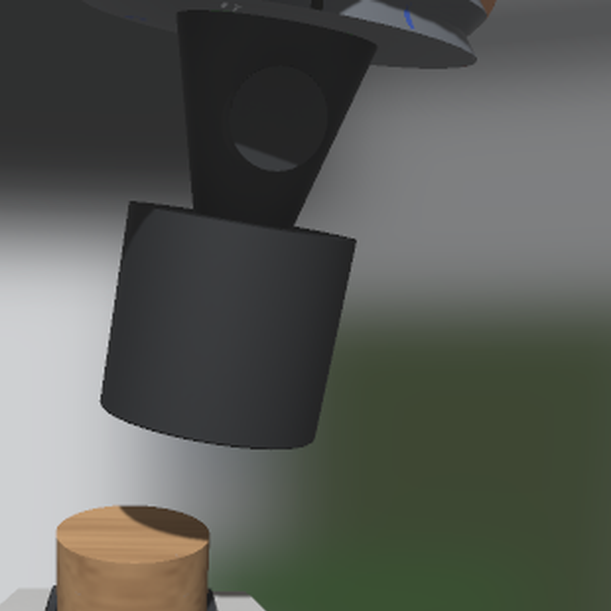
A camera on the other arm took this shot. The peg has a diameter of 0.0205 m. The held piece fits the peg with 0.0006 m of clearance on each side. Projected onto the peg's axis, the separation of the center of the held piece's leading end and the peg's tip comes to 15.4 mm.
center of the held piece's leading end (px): [207, 420]
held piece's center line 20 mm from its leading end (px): [235, 260]
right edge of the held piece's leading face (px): [313, 437]
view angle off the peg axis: 68 degrees
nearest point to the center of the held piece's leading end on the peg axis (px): [134, 420]
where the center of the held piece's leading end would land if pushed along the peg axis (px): [202, 531]

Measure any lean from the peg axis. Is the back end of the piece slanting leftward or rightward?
It slants rightward.

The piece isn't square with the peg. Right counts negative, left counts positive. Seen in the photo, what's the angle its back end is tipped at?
-8°

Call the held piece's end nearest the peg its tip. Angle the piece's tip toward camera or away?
away

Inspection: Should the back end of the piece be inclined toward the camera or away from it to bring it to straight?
The back end should be inclined 5° toward the camera.
